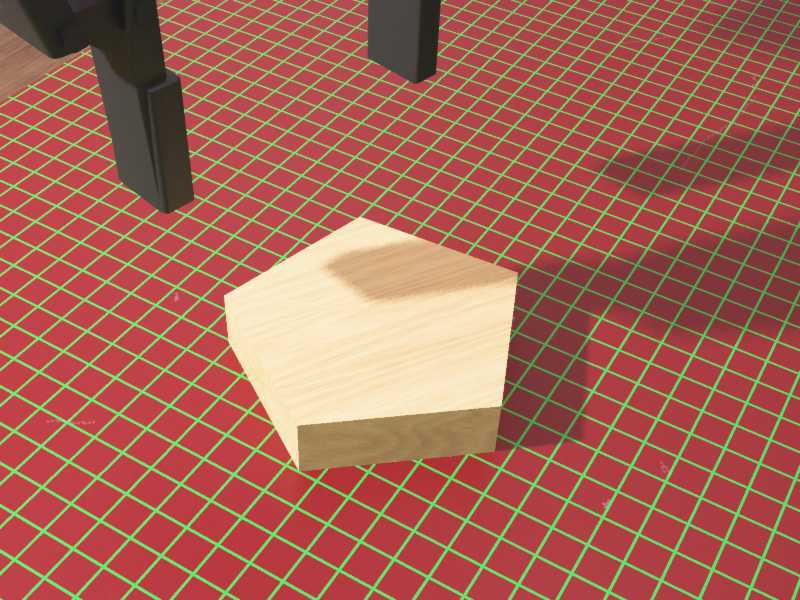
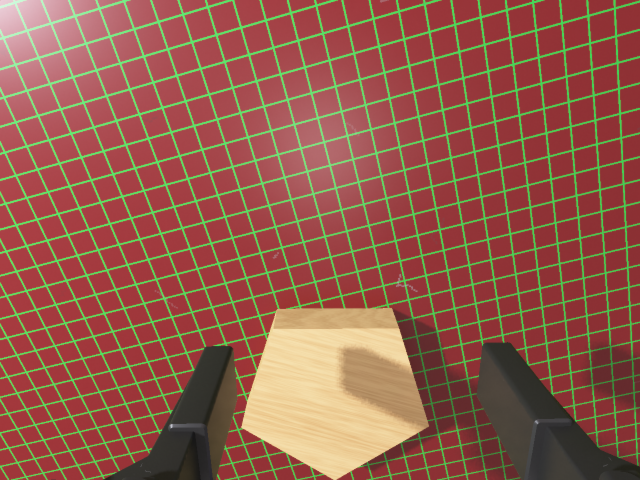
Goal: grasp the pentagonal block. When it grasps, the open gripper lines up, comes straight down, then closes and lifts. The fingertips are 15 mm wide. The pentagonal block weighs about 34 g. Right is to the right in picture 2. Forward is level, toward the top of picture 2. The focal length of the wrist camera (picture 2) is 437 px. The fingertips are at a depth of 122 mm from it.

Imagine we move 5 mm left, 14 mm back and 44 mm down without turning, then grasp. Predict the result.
It's held firmly, and lifts cleanly.
